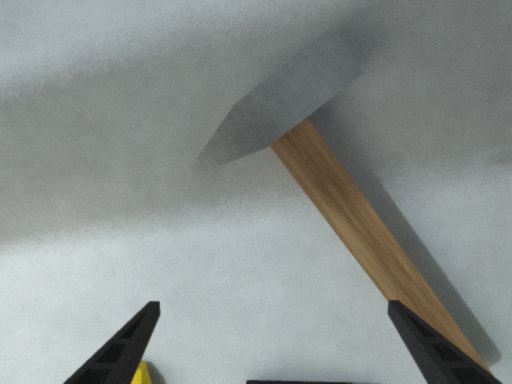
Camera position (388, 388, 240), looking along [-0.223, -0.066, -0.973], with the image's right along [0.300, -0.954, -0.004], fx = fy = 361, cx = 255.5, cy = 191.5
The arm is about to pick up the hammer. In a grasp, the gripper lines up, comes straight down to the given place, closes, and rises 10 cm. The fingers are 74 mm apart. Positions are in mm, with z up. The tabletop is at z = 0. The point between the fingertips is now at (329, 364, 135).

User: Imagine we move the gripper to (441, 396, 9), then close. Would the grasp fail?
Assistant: Yes

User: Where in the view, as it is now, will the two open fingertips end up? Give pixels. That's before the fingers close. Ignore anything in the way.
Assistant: (209, 14) and (334, 13)

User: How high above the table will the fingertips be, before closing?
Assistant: 9 mm

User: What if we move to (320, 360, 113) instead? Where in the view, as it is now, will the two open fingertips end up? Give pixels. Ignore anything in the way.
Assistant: (179, 299) and (368, 299)

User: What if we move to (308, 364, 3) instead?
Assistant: (202, 230) and (309, 229)

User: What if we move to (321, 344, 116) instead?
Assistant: (219, 312) and (411, 311)
